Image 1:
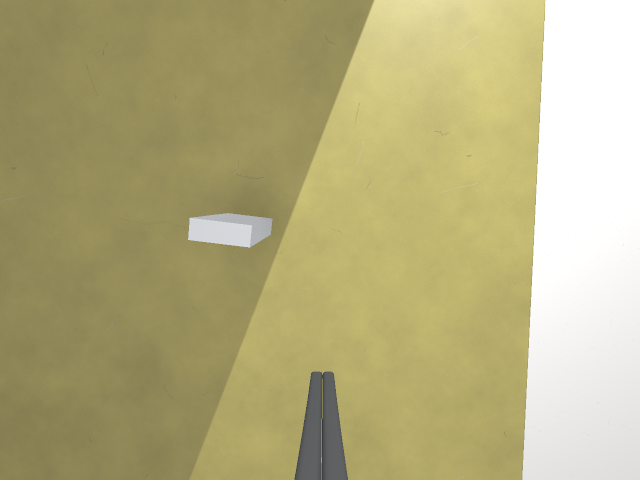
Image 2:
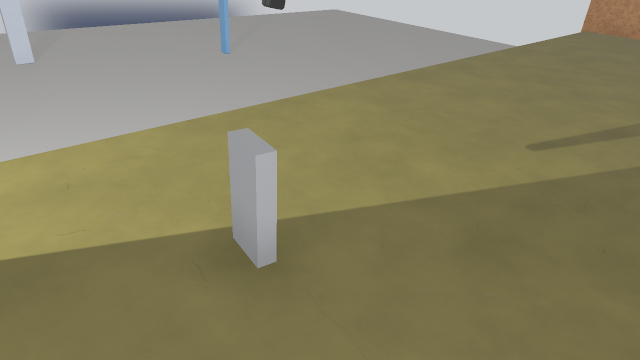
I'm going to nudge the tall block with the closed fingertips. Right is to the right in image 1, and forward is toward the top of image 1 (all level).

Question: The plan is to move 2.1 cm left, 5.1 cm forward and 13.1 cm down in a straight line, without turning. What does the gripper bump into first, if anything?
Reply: Nothing
